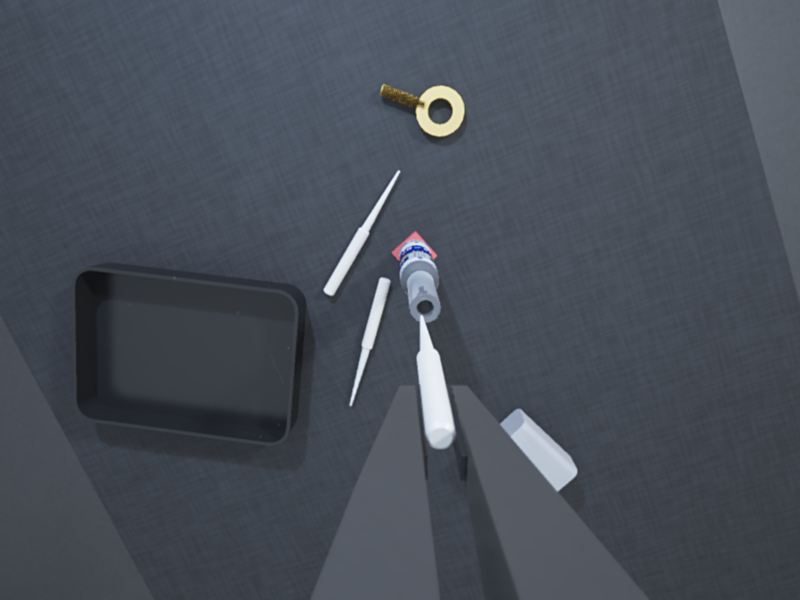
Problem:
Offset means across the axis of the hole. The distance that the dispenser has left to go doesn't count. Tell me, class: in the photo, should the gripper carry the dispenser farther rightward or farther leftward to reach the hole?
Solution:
It should carry it farther rightward.

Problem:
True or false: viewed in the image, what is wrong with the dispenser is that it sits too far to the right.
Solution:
False

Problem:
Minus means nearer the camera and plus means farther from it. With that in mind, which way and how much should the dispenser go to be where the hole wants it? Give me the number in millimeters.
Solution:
+1.2 mm

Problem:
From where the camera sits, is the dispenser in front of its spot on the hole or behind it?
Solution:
in front

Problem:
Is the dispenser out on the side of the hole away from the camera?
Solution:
No
